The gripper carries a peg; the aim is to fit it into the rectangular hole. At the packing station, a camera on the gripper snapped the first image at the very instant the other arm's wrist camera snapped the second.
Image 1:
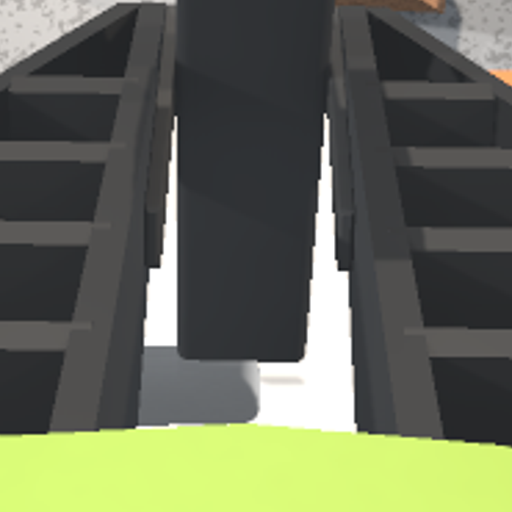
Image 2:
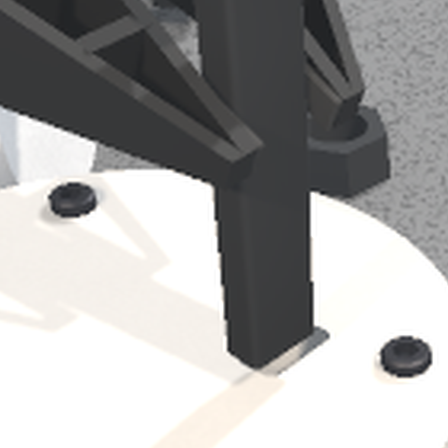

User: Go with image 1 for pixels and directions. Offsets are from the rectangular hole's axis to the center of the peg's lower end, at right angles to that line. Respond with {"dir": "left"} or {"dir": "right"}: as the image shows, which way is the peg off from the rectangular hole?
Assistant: {"dir": "right"}
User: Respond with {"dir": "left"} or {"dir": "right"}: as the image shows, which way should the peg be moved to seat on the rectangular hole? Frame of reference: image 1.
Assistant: {"dir": "left"}
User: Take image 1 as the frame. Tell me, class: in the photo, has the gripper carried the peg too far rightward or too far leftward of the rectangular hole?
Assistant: It has carried it too far rightward.
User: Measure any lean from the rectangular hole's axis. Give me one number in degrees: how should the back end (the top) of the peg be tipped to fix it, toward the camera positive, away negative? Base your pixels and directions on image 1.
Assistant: +6.8°
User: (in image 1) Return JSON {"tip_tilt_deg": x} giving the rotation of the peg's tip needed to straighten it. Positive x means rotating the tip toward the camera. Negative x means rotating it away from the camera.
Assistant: {"tip_tilt_deg": -6.8}
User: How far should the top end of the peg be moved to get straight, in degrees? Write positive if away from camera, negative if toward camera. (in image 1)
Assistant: -6.8°
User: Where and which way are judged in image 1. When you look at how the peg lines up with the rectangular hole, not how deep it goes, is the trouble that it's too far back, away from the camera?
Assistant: Yes
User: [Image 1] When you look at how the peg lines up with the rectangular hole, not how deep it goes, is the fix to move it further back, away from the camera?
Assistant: No
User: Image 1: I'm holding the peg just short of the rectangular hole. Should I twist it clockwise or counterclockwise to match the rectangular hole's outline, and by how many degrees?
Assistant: Counterclockwise, 2.3 degrees.
